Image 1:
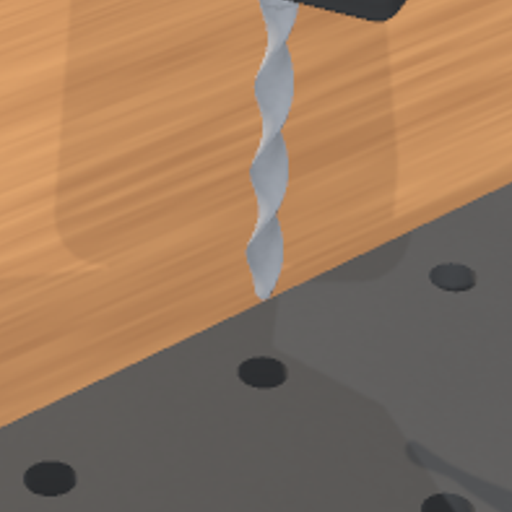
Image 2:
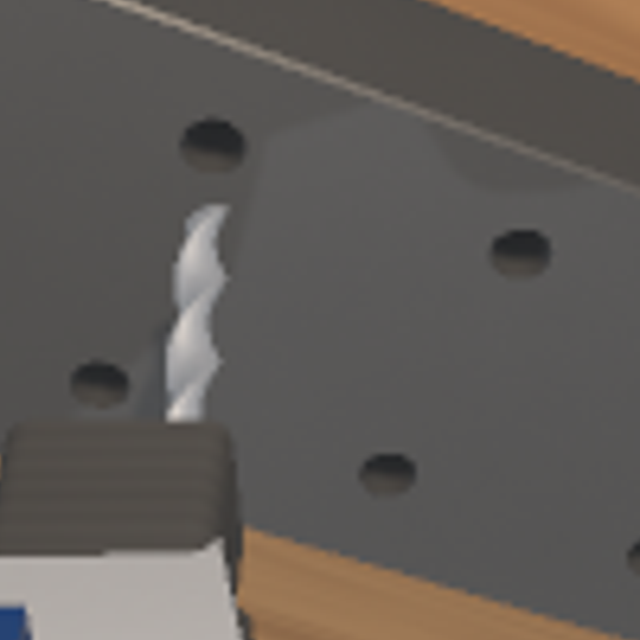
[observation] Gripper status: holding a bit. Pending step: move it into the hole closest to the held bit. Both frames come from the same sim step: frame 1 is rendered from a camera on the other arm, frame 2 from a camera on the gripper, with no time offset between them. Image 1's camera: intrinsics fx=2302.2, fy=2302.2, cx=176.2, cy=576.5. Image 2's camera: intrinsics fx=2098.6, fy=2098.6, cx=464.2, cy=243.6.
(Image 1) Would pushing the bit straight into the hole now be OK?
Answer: Yes. It's lined up and straight, so slide it straight in.
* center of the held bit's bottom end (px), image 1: (262, 289)
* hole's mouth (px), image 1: (263, 372)
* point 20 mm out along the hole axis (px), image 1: (274, 184)
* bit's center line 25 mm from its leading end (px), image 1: (277, 33)
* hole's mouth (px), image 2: (213, 146)
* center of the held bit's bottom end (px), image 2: (206, 217)
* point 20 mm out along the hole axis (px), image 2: (196, 329)
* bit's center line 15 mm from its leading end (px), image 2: (192, 364)
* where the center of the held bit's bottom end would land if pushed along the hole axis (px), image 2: (213, 140)
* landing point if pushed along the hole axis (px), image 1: (258, 370)
